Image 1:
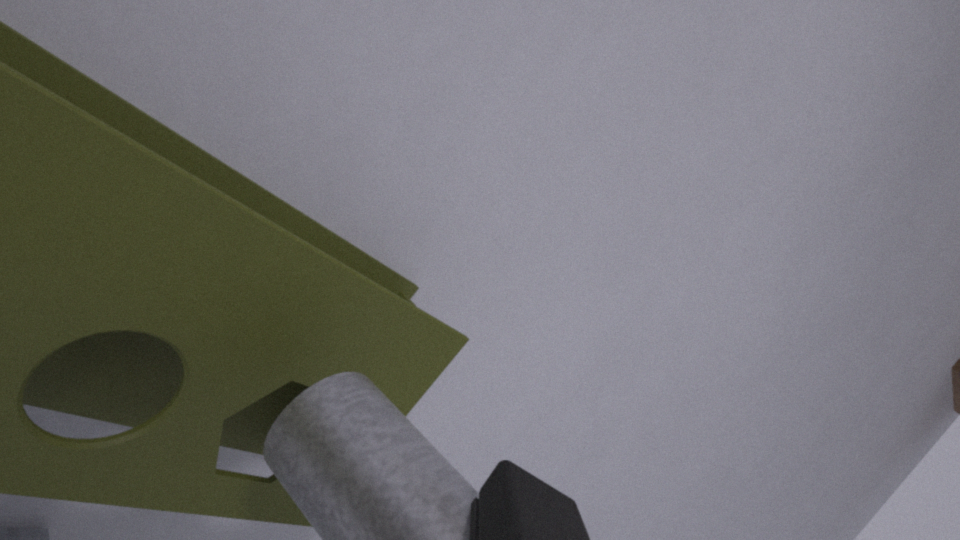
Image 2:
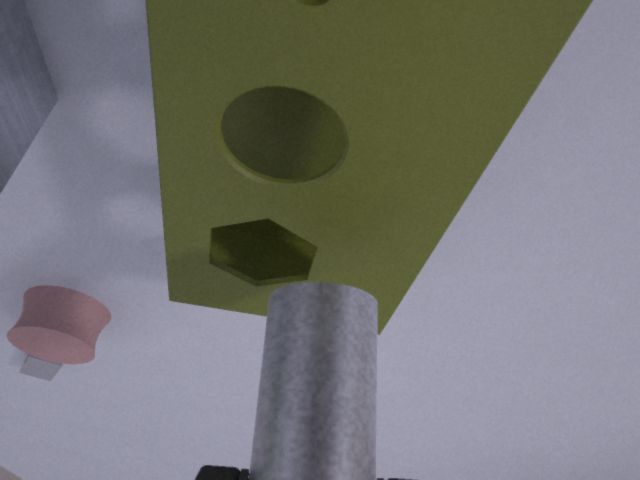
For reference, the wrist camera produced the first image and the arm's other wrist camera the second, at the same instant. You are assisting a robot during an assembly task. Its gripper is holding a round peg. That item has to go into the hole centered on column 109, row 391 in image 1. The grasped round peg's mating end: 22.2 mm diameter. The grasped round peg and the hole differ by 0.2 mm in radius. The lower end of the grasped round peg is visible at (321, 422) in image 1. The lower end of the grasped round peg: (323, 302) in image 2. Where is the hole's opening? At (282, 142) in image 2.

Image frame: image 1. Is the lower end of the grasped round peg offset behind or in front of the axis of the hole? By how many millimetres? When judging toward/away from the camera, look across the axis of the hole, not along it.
behind, 12.8 mm
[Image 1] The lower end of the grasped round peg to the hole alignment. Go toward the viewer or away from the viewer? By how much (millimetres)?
toward, 12.8 mm
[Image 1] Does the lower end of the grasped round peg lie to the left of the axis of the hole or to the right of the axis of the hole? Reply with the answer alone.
right
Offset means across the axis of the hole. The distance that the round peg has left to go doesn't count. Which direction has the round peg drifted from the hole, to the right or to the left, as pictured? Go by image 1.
It has drifted to the right.
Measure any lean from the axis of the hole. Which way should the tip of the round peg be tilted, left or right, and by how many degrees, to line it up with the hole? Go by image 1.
Right, 8 degrees
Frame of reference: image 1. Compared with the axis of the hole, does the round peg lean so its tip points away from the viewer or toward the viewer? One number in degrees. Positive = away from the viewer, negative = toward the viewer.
-6
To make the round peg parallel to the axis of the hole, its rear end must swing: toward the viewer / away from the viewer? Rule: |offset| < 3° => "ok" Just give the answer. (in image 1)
toward
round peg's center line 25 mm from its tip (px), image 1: (409, 526)
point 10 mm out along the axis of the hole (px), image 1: (121, 433)
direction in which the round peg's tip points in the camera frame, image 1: [-0.68, -0.52, 0.51]
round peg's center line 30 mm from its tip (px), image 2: (313, 462)
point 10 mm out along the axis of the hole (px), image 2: (274, 182)
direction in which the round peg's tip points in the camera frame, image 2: [0.06, -0.89, 0.45]
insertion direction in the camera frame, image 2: [0.08, -0.79, 0.61]
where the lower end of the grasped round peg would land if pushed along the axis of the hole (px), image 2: (328, 243)
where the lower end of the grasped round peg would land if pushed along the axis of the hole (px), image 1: (290, 370)
